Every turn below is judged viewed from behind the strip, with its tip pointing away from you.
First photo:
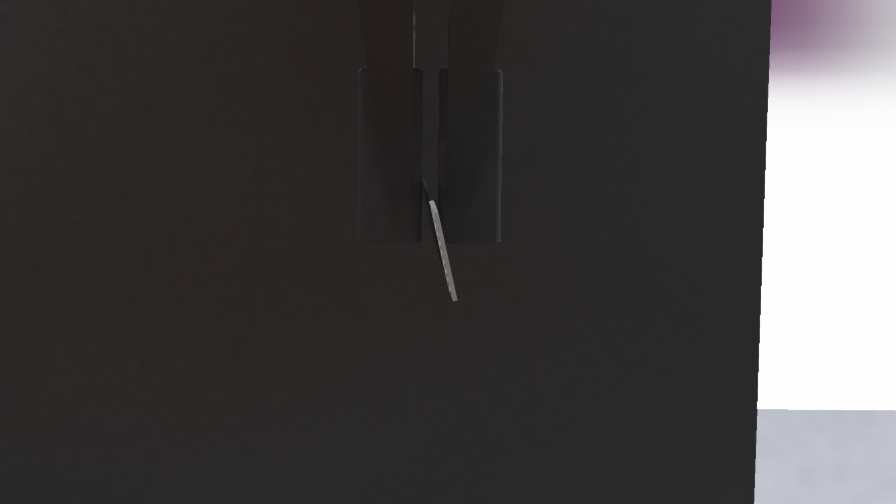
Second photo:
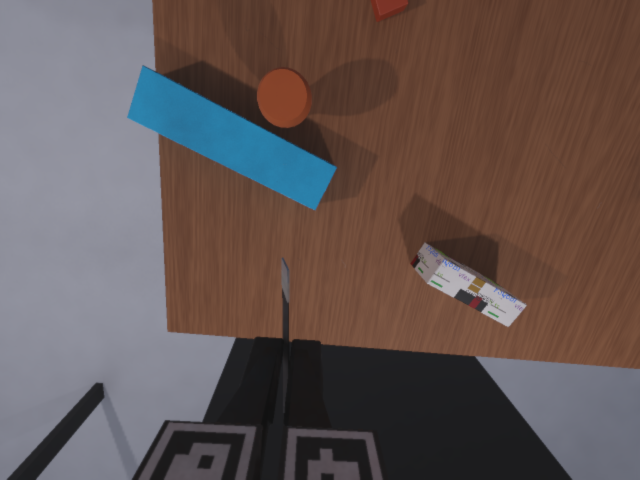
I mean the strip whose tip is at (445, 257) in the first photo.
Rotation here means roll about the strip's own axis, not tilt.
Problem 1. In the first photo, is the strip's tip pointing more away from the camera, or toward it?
toward

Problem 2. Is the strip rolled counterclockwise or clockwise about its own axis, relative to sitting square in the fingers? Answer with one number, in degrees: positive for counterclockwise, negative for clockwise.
-13
